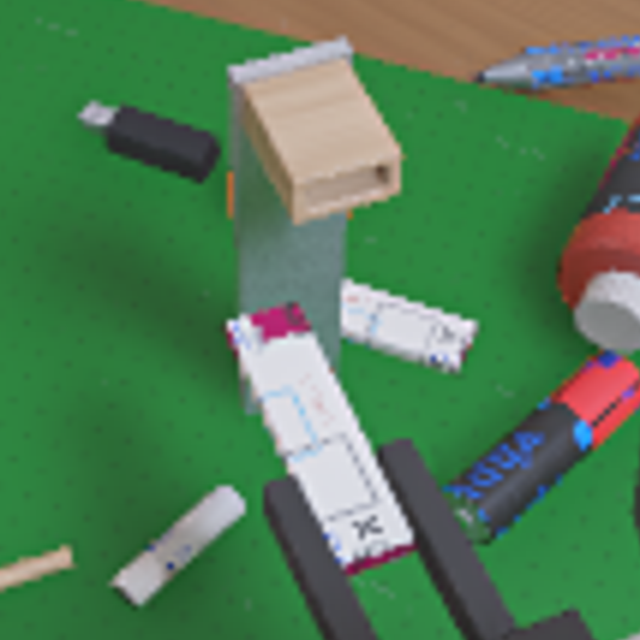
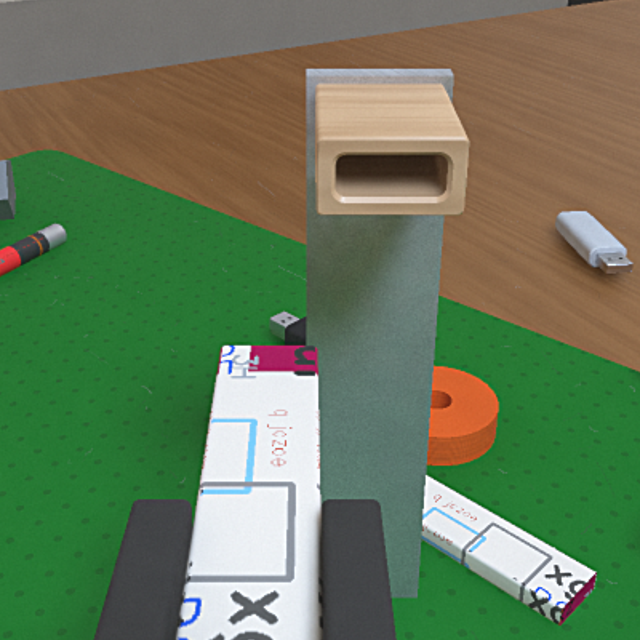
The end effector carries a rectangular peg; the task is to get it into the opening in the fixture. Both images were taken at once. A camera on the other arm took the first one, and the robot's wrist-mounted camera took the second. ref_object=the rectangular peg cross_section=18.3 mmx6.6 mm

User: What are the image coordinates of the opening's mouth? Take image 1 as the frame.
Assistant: (348, 189)
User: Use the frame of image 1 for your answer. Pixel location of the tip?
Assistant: (261, 319)
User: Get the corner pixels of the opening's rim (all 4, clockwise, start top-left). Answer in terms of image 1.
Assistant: (307, 189), (388, 166), (387, 189), (307, 212)
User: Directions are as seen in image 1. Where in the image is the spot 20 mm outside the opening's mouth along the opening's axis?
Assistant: (383, 253)
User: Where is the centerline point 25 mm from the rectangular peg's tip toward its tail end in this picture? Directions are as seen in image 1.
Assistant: (299, 400)
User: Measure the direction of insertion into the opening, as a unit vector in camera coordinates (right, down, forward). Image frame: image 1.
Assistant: [-0.36, -0.63, 0.68]
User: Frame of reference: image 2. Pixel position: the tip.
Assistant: (269, 360)
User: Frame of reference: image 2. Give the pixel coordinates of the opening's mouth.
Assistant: (391, 177)
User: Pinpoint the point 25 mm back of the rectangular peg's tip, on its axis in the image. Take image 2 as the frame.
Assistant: (263, 442)
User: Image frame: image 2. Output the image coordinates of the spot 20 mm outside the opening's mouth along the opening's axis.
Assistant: (402, 225)
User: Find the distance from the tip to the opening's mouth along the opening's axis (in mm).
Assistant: 2
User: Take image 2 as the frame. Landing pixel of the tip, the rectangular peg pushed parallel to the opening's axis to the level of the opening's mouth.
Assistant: (269, 354)
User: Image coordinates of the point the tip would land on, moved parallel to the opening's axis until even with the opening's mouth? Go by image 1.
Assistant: (258, 312)
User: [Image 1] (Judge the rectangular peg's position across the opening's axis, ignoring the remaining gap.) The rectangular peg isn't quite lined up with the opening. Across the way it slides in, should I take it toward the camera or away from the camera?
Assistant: toward
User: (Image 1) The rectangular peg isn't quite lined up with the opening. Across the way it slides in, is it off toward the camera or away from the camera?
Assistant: away
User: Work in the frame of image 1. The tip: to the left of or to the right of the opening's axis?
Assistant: left
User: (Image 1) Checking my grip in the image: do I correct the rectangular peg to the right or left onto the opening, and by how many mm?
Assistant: Right, 32 mm
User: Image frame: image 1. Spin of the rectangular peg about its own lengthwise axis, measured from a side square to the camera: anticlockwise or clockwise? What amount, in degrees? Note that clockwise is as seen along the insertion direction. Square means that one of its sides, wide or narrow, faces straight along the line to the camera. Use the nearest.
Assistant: Can't tell exactly from this view: somewhere between 29° clockwise and 0°. A closer look or another angle would help.
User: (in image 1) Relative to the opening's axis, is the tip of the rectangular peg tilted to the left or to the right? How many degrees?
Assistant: 0°
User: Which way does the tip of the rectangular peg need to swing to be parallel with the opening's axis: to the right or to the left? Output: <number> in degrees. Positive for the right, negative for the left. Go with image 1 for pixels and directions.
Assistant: 0
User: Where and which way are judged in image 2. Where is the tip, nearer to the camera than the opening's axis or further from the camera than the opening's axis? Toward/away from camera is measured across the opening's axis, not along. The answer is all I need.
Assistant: further
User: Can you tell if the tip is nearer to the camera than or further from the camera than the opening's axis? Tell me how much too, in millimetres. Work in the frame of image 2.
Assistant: 35 mm further
